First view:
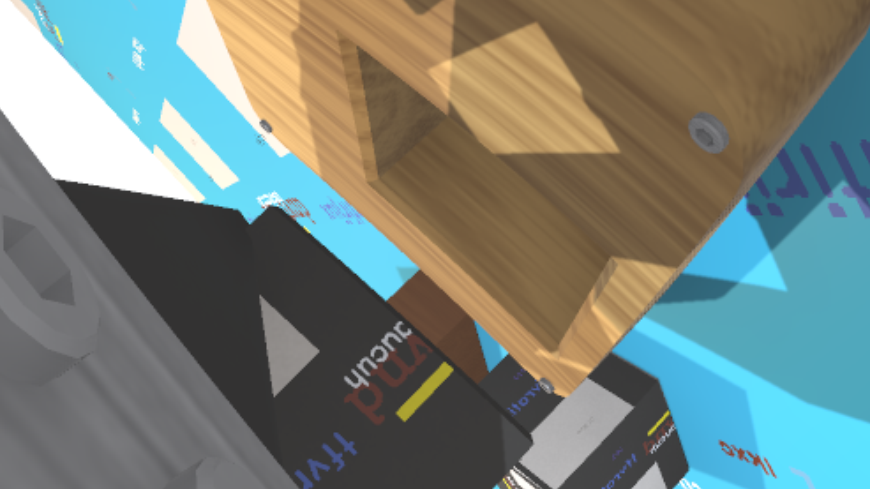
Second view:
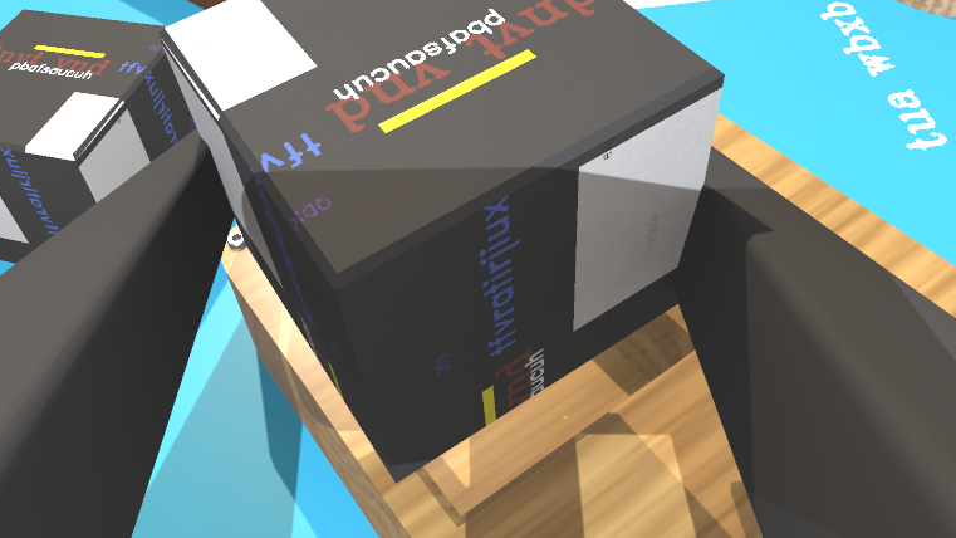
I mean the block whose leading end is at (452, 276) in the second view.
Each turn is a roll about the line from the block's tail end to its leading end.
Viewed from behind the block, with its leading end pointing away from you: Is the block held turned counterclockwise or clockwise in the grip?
Counterclockwise
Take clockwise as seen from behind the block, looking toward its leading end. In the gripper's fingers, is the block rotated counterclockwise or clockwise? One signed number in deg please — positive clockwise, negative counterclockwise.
-32
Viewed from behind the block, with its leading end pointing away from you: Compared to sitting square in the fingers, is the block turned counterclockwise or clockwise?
Counterclockwise
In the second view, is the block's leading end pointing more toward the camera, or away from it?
Away
